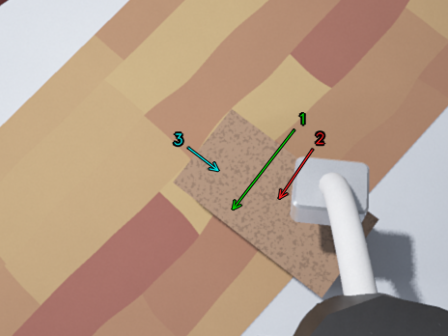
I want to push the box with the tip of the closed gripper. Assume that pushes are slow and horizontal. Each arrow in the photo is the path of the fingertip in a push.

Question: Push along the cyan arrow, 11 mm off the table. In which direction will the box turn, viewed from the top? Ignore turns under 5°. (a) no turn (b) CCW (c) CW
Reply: a
